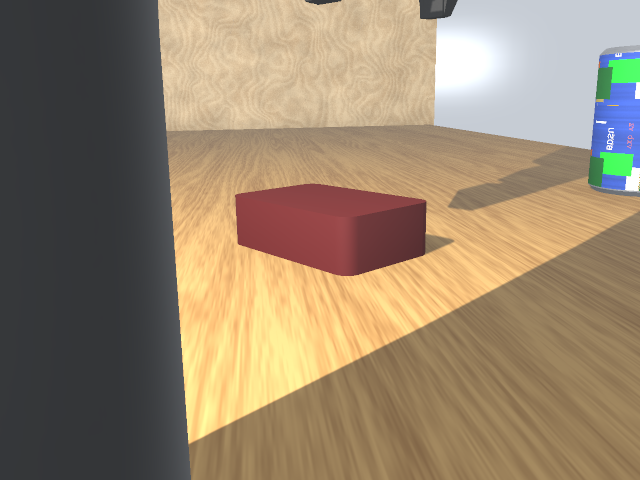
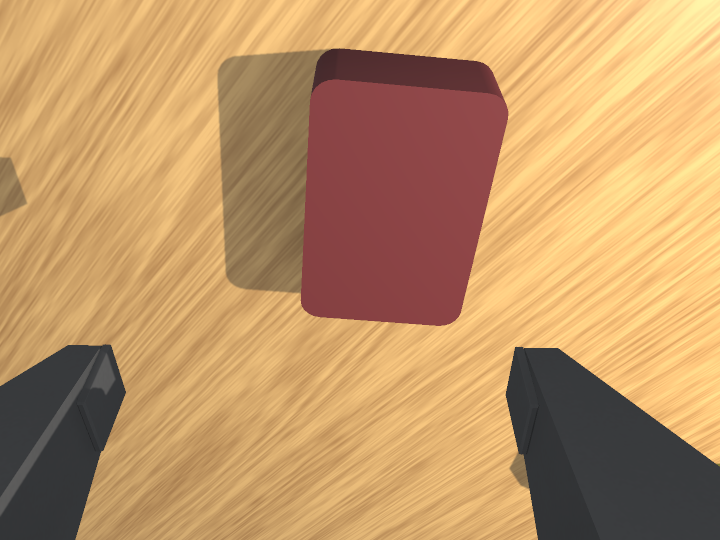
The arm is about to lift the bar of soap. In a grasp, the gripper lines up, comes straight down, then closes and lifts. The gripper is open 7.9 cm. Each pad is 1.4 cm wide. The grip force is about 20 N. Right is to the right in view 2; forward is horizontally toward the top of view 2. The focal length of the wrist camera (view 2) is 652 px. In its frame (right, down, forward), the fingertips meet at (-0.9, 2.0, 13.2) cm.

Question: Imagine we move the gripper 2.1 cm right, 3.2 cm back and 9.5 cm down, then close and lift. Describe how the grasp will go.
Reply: It's held firmly, and lifts cleanly.

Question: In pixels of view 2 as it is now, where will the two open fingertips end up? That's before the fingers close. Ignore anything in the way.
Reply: (281, 235) and (508, 236)

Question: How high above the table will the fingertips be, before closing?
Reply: 2.3 cm

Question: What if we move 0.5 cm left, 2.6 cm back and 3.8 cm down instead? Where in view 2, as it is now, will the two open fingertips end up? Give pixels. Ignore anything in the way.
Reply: (164, 333) and (453, 335)
